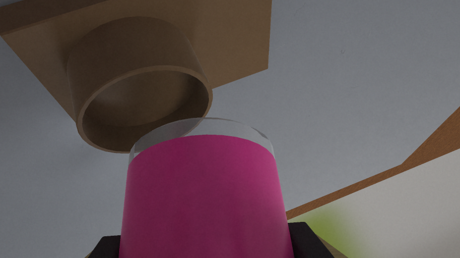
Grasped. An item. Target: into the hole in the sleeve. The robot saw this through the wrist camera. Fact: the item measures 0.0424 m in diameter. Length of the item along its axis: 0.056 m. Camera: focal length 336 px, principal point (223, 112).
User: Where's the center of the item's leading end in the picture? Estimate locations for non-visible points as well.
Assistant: (202, 154)
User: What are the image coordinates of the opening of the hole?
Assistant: (149, 115)
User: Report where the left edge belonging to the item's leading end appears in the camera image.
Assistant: (139, 161)
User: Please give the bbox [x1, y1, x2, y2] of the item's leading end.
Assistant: [137, 117, 264, 182]
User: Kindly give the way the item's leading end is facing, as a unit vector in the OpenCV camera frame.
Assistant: [-0.08, -0.80, 0.60]
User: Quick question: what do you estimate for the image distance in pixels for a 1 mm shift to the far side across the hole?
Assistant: 1.7
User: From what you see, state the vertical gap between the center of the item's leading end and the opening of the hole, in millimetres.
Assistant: 24.1
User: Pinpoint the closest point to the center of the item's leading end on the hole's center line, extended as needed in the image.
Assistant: (169, 175)
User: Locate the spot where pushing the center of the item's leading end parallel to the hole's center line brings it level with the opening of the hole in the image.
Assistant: (178, 95)
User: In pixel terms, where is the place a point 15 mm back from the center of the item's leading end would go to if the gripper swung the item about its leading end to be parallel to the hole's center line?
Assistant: (220, 199)
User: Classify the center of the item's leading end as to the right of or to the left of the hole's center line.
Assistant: right
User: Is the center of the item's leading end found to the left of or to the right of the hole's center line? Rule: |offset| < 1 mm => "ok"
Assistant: right
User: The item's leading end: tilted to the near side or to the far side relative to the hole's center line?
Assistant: far side
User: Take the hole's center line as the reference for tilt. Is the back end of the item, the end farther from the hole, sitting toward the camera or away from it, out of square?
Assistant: Toward the camera
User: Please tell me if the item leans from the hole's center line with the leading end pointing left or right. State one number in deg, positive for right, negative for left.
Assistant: 17
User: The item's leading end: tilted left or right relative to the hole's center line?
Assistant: right
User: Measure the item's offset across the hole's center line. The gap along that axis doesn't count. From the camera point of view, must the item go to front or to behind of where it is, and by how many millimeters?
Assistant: To behind, 5.5 mm
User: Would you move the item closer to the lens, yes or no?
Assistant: No
